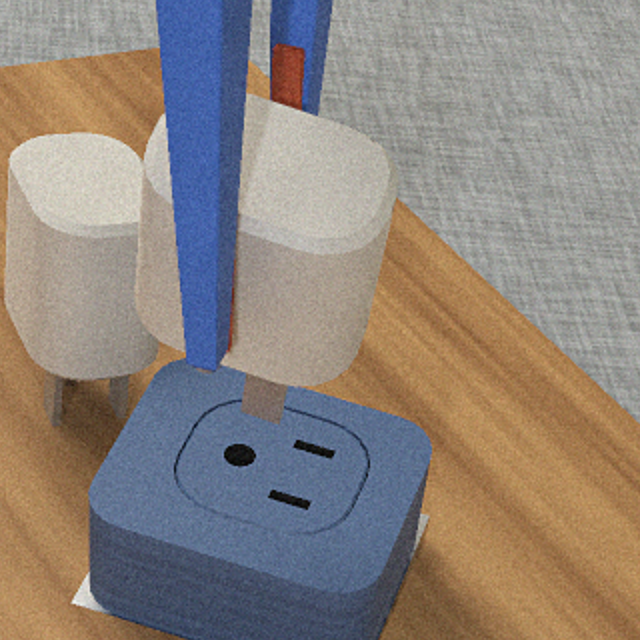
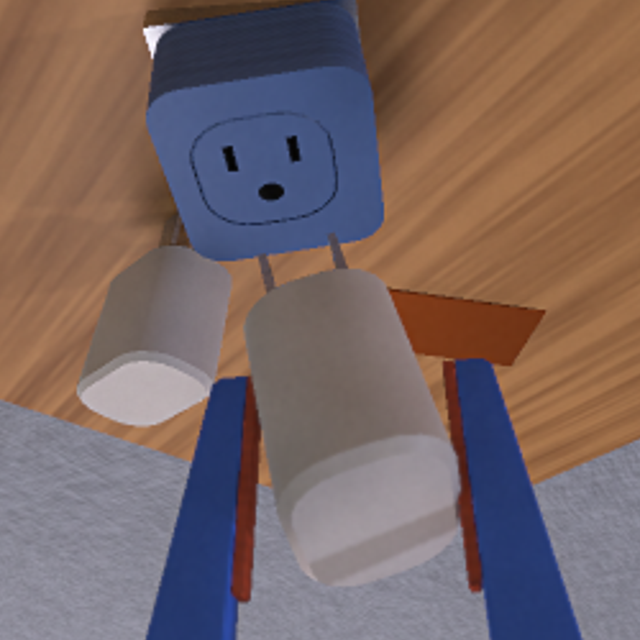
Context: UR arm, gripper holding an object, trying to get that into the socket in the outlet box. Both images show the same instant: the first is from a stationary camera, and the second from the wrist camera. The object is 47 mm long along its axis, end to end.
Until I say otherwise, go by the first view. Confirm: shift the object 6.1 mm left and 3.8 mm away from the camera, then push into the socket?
No. That move goes the wrong way. Tilt the object's back end 2.6 degrees left and 9.6 degrees away from the camera, pivoting on its tip. Roll it 2.2 degrees clockwise, as seen from its back end. Move the object 6.1 mm right and 3.8 mm away from the camera. Then slide it straight in.
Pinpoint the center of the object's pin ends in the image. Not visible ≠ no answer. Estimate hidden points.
[242, 375]
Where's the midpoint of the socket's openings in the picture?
[273, 465]
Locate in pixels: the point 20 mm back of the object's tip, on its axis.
[254, 291]
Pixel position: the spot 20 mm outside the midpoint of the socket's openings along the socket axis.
[281, 376]
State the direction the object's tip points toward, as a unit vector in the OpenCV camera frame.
[-0.16, 0.49, 0.86]
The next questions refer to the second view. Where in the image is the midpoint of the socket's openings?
[266, 172]
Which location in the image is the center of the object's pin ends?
[304, 273]
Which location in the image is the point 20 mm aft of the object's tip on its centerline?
[330, 361]
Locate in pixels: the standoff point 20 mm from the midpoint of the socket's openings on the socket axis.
[270, 248]
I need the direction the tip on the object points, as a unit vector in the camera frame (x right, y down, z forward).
[-0.24, -0.55, 0.80]
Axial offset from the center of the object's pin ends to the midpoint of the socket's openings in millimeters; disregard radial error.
23.0 mm
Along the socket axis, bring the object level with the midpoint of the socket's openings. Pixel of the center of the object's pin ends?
[296, 184]
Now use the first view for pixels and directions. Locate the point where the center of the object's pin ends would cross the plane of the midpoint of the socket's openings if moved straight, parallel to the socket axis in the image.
[234, 478]
